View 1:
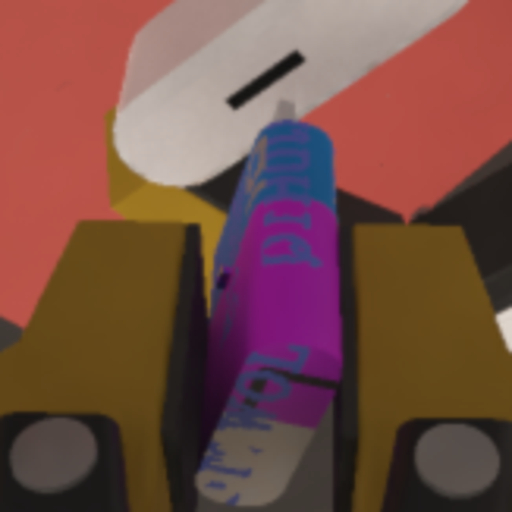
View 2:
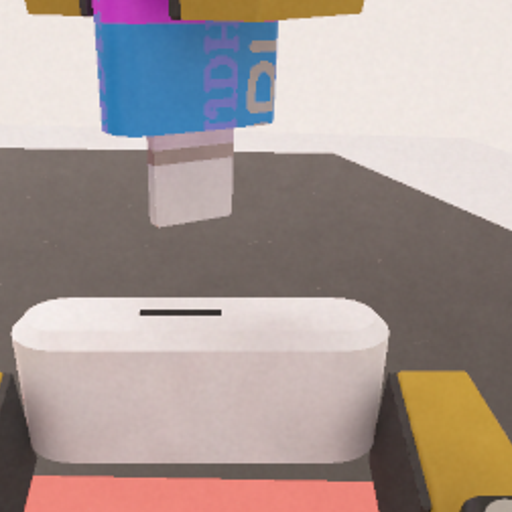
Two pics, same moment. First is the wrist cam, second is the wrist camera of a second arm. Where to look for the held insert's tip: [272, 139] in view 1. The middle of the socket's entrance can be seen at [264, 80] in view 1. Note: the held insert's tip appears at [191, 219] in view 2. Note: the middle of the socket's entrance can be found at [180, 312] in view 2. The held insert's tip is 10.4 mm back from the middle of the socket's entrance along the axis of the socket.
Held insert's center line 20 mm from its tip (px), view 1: [268, 302]
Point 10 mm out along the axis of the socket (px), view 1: [261, 146]
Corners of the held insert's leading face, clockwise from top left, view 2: [152, 224], [222, 212], [229, 215], [158, 227]
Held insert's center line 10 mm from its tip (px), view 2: [190, 116]
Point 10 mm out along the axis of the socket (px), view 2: [177, 223]
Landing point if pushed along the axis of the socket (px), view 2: [193, 311]
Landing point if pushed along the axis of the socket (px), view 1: [275, 71]

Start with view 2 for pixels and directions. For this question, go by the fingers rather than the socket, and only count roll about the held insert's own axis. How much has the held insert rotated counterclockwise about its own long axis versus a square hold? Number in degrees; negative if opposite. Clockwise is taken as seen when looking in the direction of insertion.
-17

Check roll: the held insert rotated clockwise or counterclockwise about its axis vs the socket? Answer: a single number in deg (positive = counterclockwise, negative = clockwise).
32

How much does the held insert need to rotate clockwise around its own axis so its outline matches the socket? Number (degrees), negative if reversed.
32

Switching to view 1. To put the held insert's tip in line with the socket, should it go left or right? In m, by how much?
0.001 m left

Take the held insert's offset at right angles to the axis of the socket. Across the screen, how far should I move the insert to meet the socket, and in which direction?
1 mm to the left
